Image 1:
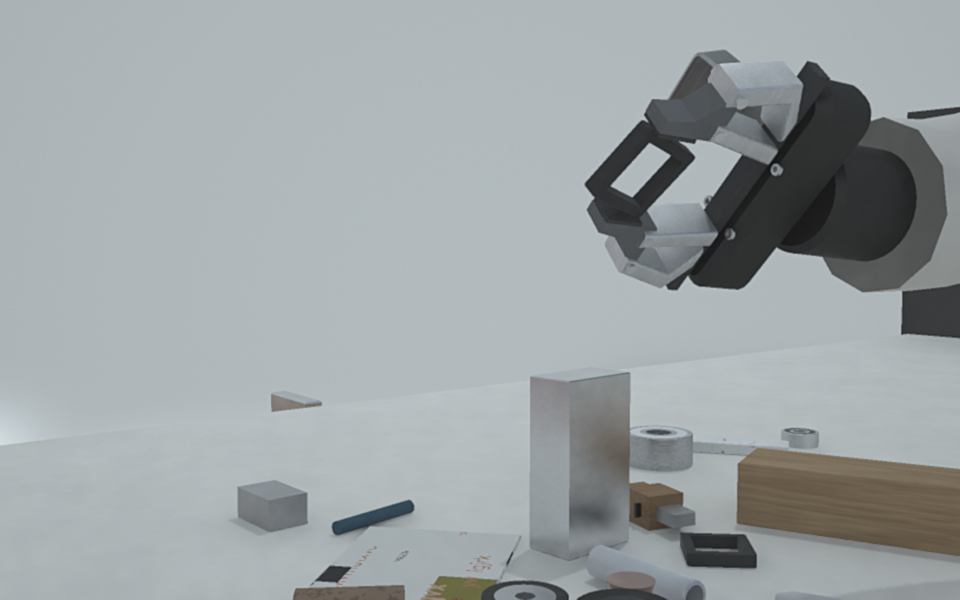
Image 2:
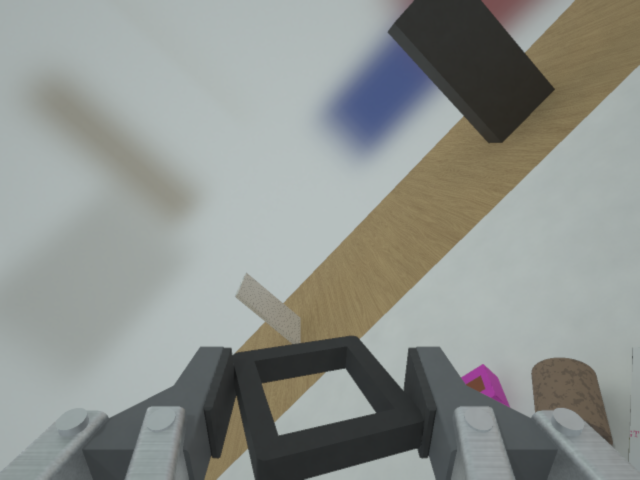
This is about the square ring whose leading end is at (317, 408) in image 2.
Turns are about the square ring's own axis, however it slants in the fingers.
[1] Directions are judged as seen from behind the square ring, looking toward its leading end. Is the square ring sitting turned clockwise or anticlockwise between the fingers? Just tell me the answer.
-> Anticlockwise
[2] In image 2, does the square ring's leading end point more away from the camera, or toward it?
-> Away
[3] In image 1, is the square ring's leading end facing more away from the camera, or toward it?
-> Toward
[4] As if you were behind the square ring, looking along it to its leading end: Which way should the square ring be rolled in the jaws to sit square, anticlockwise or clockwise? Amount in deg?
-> Clockwise, 20 deg
